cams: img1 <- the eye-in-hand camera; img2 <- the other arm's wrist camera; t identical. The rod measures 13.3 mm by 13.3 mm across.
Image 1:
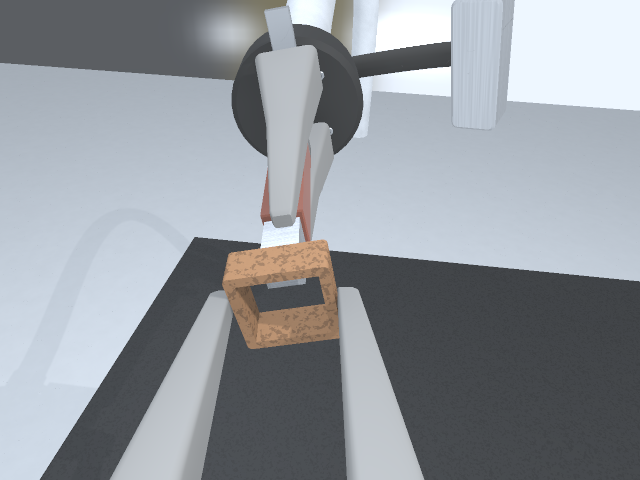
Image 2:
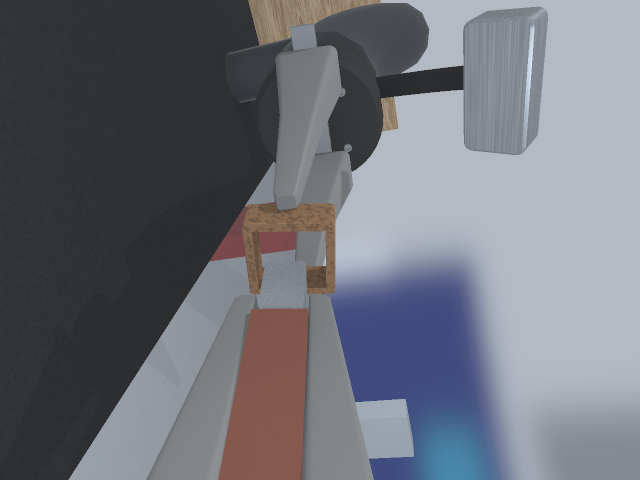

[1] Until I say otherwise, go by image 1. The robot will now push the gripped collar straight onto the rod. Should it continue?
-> Yes. It's lined up and straight, so slide it straight on.
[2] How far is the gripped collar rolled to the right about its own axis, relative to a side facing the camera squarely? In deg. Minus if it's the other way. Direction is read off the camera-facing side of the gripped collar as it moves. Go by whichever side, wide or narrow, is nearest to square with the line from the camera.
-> -14.1
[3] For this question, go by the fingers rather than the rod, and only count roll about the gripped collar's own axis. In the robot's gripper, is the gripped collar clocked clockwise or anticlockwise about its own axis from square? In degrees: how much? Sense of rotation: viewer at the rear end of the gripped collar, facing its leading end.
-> 7.5° anticlockwise
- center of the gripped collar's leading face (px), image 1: (287, 282)
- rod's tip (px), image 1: (282, 276)
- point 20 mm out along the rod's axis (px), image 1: (279, 321)
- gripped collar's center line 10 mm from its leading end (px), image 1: (285, 304)
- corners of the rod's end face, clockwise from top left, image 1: (265, 267), (293, 264), (298, 284), (272, 288)
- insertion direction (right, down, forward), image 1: [-0.02, -0.61, 0.79]
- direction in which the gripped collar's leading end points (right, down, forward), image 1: [-0.02, -0.61, 0.79]
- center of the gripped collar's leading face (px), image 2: (290, 261)
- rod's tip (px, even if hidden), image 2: (287, 273)
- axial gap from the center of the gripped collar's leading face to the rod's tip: 0.0043 m
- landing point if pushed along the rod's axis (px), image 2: (289, 268)
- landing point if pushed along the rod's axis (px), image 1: (287, 273)
